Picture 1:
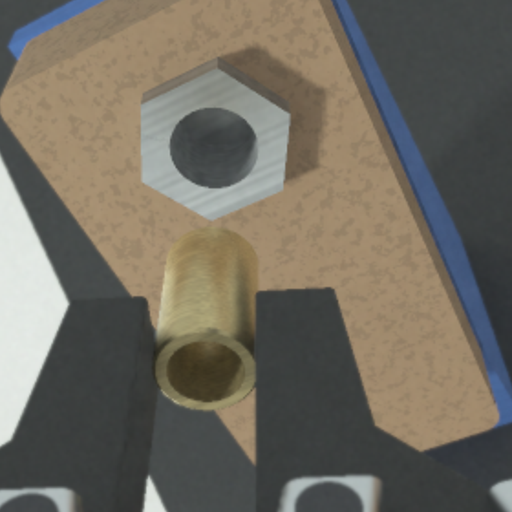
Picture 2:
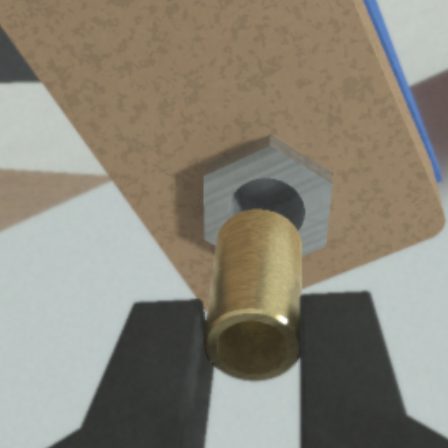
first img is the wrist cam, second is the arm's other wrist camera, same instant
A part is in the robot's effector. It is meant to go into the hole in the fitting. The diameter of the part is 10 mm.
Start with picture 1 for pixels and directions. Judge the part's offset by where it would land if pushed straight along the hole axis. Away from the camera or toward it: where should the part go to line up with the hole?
Toward it
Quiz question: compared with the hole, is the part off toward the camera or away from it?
Away from it
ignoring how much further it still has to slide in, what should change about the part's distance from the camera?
make it closer
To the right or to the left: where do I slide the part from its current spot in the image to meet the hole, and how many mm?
To the left, 1 mm
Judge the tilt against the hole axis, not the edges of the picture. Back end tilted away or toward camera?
toward
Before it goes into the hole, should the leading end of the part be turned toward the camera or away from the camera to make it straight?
toward
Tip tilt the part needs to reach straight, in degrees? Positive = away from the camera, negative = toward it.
-2°
